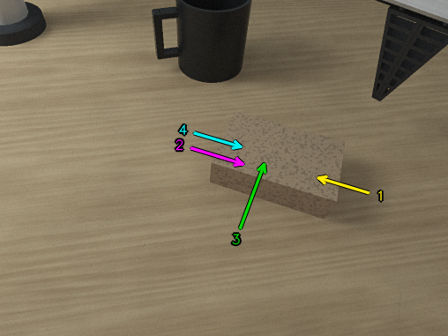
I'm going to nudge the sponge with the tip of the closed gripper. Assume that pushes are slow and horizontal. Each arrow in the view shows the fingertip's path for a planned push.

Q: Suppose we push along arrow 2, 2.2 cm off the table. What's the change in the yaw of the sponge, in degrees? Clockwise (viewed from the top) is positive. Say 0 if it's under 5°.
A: -9
